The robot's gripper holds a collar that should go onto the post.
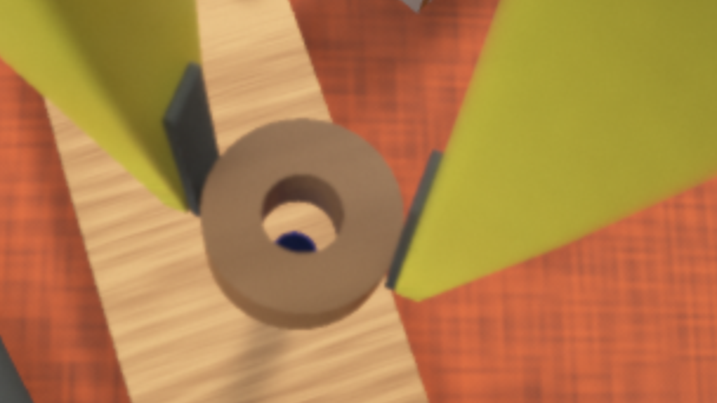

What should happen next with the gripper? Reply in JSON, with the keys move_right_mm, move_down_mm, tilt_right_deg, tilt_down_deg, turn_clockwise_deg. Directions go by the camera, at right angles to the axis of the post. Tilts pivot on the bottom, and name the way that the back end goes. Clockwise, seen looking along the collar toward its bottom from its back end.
{"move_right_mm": -0.2, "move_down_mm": 0.7, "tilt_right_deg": 0, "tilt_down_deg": 0, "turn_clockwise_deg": 0}
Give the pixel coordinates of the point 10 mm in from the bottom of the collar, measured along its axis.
[301, 220]
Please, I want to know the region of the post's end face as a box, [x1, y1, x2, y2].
[274, 234, 314, 272]
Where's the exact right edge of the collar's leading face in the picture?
[390, 240]
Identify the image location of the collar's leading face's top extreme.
[298, 150]
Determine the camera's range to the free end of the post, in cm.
16.8 cm
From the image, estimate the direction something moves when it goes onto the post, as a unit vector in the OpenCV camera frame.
[-0.06, 0.12, 0.99]
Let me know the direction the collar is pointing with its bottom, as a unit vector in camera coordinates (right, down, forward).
[-0.06, 0.12, 0.99]
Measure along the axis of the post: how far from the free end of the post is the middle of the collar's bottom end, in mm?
Unclear when looking along the axis: roughly 4 to 22 mm. A look from the side would settle it.
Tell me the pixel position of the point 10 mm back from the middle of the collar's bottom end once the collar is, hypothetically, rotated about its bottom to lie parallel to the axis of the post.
[301, 220]
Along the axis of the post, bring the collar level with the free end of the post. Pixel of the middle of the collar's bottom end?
[295, 249]
